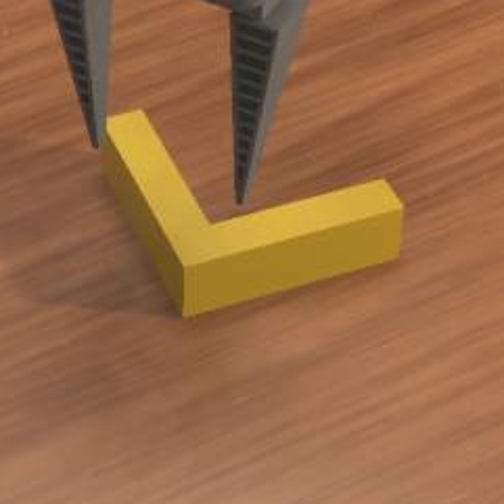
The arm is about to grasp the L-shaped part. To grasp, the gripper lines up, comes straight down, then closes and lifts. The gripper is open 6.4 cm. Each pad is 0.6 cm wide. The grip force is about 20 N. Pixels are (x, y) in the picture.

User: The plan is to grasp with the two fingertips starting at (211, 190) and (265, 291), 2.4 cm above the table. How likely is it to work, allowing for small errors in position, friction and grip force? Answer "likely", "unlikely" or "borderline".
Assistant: likely
